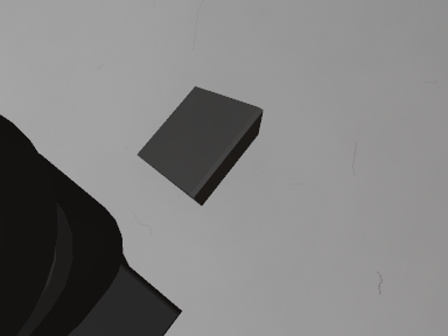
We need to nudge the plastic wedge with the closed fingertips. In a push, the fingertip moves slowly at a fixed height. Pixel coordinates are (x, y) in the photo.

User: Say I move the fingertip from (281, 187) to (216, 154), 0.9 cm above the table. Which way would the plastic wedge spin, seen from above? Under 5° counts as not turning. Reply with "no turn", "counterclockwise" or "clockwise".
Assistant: no turn
